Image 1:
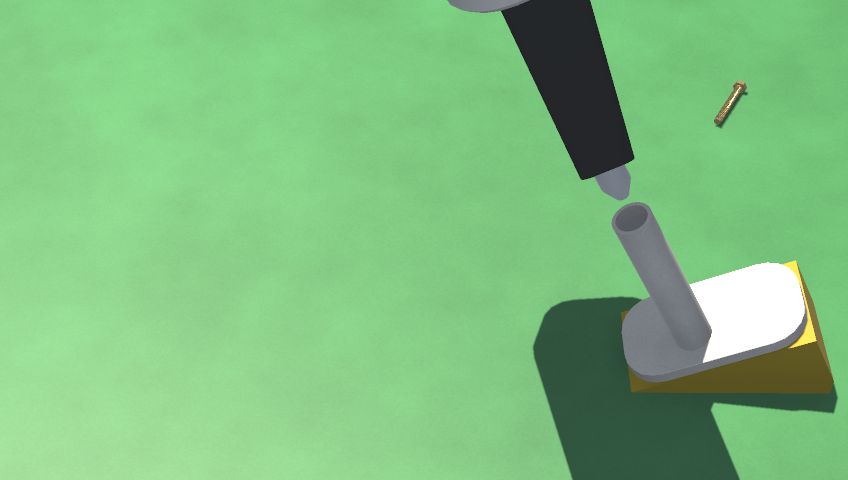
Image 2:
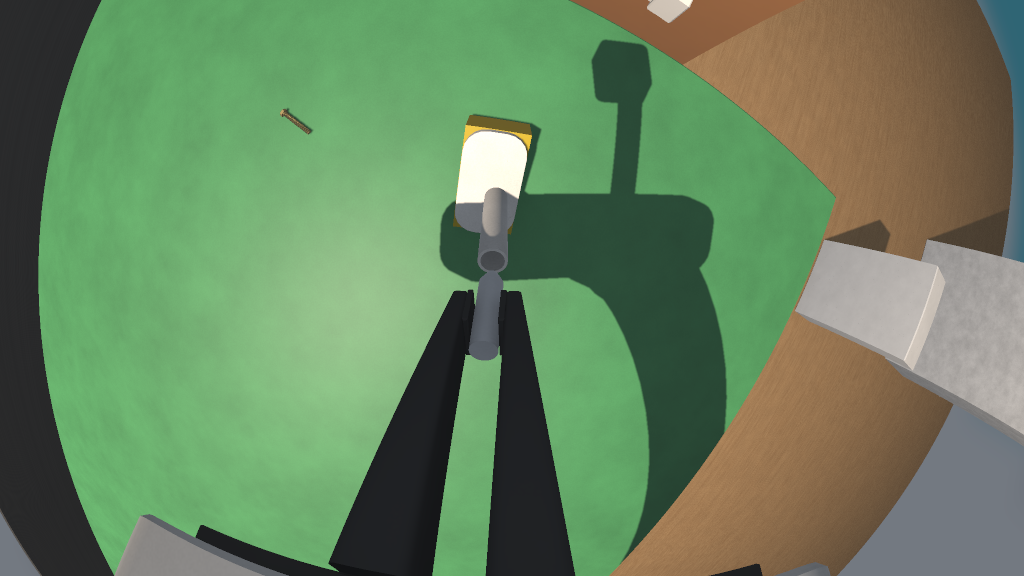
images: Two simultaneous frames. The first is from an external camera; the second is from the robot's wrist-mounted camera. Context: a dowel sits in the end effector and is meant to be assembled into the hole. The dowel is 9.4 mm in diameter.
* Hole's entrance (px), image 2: (492, 261)
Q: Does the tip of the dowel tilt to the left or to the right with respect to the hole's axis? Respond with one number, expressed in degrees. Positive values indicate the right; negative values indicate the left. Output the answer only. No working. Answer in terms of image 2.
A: 2.5
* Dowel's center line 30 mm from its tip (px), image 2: (485, 329)
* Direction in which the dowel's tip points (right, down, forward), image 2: [0.03, -0.63, 0.77]
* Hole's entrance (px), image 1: (631, 218)
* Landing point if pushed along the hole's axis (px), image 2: (493, 259)
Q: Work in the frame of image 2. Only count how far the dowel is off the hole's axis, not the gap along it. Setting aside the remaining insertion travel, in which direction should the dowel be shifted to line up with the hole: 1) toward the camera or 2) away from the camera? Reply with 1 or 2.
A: 2
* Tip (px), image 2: (492, 274)
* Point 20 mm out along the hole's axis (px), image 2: (491, 291)
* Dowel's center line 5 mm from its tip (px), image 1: (616, 183)
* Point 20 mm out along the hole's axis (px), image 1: (608, 174)
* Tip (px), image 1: (622, 195)
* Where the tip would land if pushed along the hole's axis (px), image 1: (634, 217)
